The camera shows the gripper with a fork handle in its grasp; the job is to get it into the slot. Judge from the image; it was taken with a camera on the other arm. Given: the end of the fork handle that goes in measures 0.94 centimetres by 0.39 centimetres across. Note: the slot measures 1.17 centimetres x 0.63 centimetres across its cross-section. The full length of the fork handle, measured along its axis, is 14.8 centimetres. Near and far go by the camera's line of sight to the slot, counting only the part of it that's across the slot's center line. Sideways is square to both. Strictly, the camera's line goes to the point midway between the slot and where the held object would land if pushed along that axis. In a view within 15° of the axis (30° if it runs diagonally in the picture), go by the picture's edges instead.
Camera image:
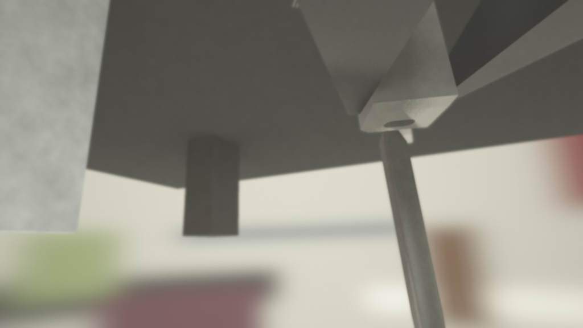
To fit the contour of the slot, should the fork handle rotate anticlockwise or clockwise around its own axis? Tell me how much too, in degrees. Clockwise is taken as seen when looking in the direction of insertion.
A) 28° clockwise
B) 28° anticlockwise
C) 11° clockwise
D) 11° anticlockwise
D
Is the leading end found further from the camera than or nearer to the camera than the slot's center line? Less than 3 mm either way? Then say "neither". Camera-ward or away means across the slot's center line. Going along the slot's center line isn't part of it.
nearer
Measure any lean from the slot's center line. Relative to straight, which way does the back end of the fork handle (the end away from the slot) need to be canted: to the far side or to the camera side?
Camera side
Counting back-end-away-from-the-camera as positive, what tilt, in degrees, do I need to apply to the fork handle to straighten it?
-3 degrees
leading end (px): (390, 131)
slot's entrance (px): (399, 123)
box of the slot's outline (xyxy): [383, 119, 415, 127]
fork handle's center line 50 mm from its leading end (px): (423, 293)
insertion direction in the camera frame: [-0.09, -0.96, 0.26]
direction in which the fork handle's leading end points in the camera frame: [-0.12, -0.97, 0.21]
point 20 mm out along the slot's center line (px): (409, 174)
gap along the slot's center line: 9 mm
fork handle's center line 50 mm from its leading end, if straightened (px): (421, 295)
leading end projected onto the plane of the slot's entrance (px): (386, 108)
